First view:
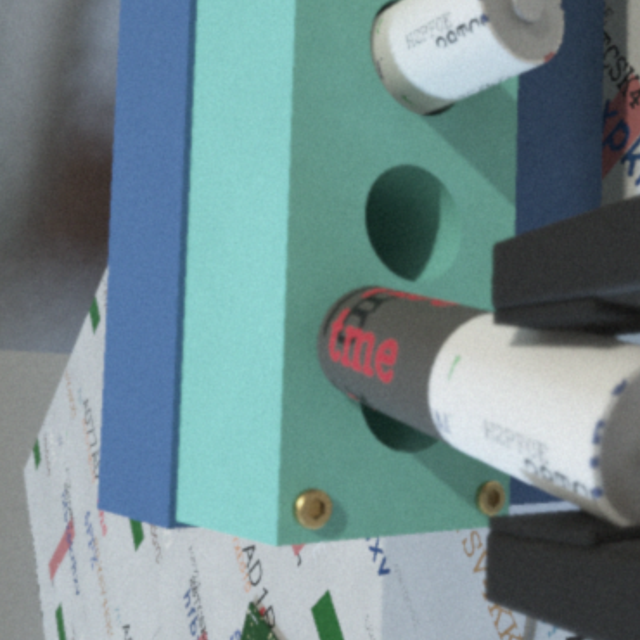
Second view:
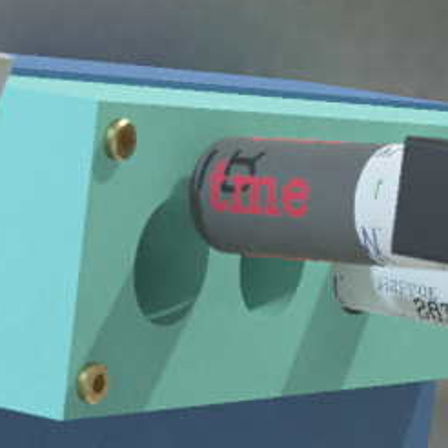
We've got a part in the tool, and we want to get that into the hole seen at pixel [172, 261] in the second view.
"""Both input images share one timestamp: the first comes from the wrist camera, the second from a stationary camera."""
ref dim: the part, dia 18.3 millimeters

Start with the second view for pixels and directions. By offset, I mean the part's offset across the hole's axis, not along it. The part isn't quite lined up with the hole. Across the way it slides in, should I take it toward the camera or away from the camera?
toward
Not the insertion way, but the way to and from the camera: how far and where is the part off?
6.6 mm too far from the camera
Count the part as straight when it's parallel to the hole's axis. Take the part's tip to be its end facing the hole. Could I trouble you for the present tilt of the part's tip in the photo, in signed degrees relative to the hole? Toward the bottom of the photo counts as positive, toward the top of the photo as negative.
+4°
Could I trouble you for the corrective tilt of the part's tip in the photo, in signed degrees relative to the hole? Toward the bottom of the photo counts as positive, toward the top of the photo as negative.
-4°
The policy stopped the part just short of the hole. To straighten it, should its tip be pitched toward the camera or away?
Its tip should be pitched toward the camera.
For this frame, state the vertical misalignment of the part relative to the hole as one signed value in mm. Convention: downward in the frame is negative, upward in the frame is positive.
+11.7 mm
